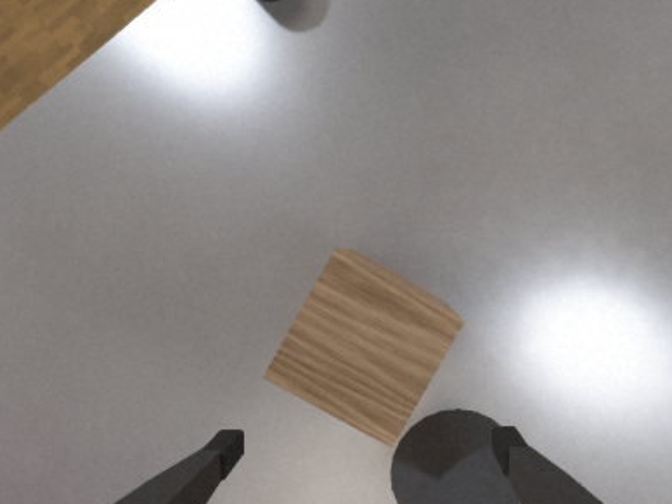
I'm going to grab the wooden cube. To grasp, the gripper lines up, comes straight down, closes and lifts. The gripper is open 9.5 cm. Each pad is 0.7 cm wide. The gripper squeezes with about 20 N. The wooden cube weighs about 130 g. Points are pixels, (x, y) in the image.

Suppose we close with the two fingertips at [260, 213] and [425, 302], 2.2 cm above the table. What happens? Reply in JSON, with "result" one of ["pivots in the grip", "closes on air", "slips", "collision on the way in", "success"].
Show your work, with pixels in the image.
Way in: a finger hits the wooden cube at [447, 335].
Answer: {"result": "collision on the way in"}
